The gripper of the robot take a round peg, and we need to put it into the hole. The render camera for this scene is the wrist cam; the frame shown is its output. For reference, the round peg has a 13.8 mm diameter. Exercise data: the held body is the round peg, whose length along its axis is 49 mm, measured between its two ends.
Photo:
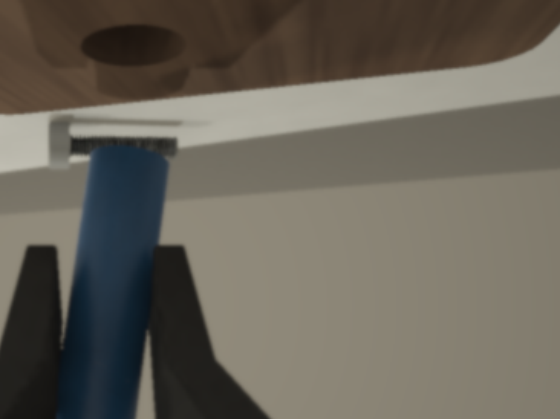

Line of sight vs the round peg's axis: 70 degrees
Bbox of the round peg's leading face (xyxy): [89, 145, 169, 175]
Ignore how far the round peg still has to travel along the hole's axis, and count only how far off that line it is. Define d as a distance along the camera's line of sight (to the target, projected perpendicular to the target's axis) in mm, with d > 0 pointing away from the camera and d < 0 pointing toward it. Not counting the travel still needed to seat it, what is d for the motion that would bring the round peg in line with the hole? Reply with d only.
-21.2
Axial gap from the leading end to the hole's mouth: 10.8 mm
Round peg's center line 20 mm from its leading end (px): (113, 275)
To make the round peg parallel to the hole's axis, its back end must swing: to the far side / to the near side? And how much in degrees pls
9 degrees to the far side
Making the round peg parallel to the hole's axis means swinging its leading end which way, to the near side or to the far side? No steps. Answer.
Near side
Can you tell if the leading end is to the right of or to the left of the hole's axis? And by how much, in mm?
0.5 mm left
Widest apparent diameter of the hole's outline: 106 px
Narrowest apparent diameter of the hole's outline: 42 px
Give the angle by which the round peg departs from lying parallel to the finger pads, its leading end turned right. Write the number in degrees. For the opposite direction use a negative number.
8
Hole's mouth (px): (133, 47)
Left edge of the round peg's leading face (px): (89, 156)
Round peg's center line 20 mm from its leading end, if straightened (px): (129, 278)
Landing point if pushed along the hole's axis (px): (129, 96)
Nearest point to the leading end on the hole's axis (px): (133, 129)
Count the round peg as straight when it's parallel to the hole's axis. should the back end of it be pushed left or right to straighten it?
right
